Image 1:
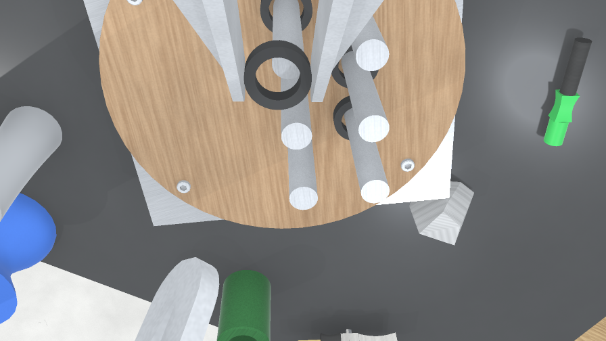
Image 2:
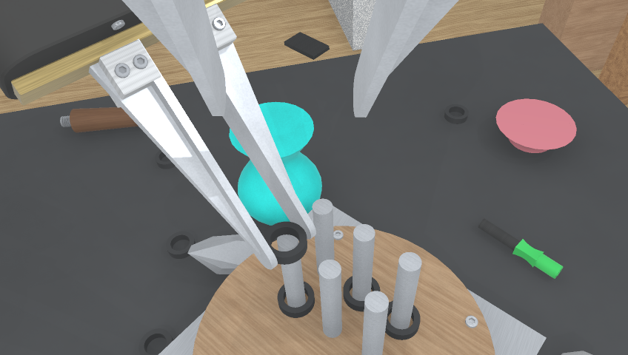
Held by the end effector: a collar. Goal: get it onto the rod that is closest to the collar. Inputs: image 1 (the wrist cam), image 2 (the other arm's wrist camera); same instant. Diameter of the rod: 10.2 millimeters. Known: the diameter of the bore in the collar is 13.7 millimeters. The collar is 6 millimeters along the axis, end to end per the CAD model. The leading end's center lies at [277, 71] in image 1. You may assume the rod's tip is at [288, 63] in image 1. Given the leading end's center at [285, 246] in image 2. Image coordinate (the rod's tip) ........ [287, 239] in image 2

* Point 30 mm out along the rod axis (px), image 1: [290, 108]
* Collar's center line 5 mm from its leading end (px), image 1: [278, 78]
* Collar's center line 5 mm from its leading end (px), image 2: [284, 240]
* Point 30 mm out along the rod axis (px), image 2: [281, 198]
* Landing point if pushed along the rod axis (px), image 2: [285, 246]
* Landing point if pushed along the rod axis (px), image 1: [277, 71]

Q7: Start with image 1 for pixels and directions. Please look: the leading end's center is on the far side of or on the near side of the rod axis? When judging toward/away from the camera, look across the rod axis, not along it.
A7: Far side

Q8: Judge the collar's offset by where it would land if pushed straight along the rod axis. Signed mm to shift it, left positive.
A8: -3 mm

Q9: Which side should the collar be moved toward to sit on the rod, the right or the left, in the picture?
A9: right

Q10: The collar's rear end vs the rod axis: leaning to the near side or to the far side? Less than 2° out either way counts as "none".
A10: none
